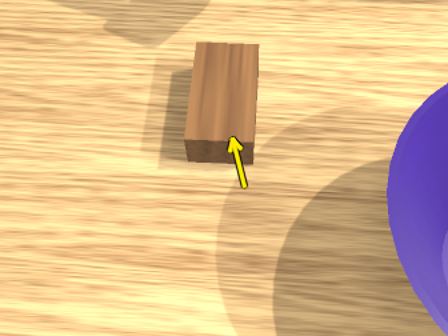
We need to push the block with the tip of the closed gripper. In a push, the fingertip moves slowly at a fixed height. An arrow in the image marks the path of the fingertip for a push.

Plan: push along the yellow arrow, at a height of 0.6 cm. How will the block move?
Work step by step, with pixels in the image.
The push goes from (244, 186) to (232, 139).
In the image, it goes mostly up.
The center of mass is at (224, 102). Projected to the push's height, it's at (224, 108).
The push's line passes through the center of mass.
Pushing up, through the center of mass, slides it with almost no turn.
Answer: It slides along with almost no turn.
